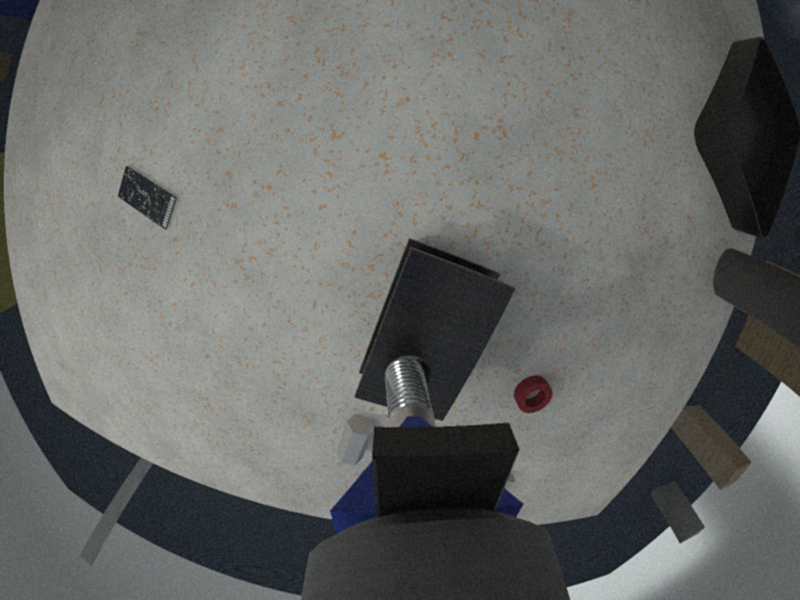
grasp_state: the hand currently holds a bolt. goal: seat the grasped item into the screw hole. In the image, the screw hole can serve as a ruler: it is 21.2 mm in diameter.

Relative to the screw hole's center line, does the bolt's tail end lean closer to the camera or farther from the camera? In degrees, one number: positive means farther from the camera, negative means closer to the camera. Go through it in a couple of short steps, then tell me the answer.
If it were straight, the bolt would be seen about 35° from end-on
It's seen about 35° from end-on
Its tail end leans 35 - 35 = 0°
So: 0
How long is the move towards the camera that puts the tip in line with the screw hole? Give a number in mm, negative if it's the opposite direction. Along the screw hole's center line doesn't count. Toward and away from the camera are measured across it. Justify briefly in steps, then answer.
Tip at [404, 372], screw hole at [408, 374]
Gap along the axis ≈ 0.8 mm
Pushed straight in, it lands at [404, 372]
Its miss has a component of 2.6 px closer to the camera
Scale that way ≈ 1.55 px/mm
Offset = 2.6 / 1.55 = 1.7 mm
So: -1.7
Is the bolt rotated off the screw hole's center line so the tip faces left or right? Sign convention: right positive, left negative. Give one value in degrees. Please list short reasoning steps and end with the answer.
Tip at [404, 372]
30 mm back along its center line: [409, 411]
If it were straight, that would be at [405, 411]
The difference has a component of 4.5 px right
At about 2.28 px/mm, that's 4.5 / 2.28 = 2.0 mm
Its tail end leans asin(2.0 / 30) = 4° that way, so its tip points left
So: -4
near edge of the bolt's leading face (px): [403, 358]
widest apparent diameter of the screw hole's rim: 40 px
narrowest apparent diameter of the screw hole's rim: 33 px
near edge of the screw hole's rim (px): [407, 357]
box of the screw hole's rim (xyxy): [388, 357, 428, 390]
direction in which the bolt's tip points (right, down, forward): [-0.07, -0.37, 0.93]
